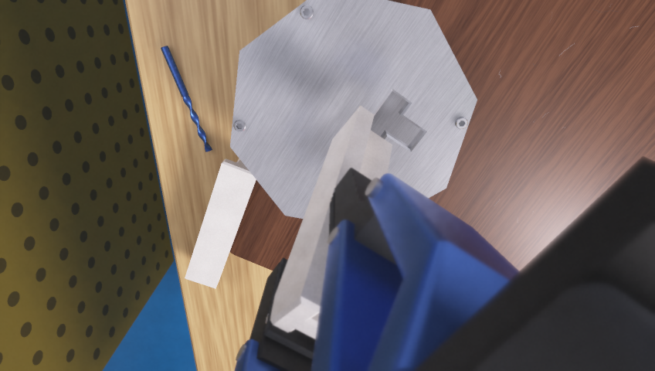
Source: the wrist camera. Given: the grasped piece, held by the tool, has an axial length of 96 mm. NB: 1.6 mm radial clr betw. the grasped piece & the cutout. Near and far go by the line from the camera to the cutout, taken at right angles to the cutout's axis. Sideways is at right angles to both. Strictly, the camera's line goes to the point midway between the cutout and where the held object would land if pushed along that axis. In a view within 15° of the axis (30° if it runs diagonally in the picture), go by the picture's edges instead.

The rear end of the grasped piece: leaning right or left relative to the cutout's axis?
Left
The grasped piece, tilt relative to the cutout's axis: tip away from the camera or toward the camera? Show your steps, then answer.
Tip at x=367, y=135
50 mm back along its center line: x=346, y=214
If it were straight, that would be at x=377, y=178
The difference has a component of 27.4 px away from the camera
At about 2.63 px/mm, that's 27.4 / 2.63 = 10.4 mm
Its rear end leans asin(10.4 / 50) = 12° that way, so its tip points toward the camera
So: Toward
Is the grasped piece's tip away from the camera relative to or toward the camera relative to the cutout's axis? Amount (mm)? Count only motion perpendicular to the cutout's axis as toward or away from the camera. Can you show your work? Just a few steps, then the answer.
Tip at x=367, y=135, cutout at x=397, y=127
Gap along the axis ≈ 23.6 mm
Pushed straight in, it lands at x=363, y=121
Its miss has a component of 17.6 px toward the camera
Scale that way ≈ 1.91 px/mm
Offset = 17.6 / 1.91 = 9.2 mm
So: 9.2 mm toward
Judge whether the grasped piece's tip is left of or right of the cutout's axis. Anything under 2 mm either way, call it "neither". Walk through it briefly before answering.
Tip at x=367, y=135, cutout at x=397, y=127
Gap along the axis ≈ 23.6 mm
Pushed straight in, it lands at x=363, y=121
Its miss has a component of 29.3 px left
Scale that way ≈ 2.01 px/mm
Offset = 29.3 / 2.01 = 14.6 mm
So: Left
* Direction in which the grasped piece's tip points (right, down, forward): [0.22, -0.66, 0.72]
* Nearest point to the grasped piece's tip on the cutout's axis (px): x=404, y=141
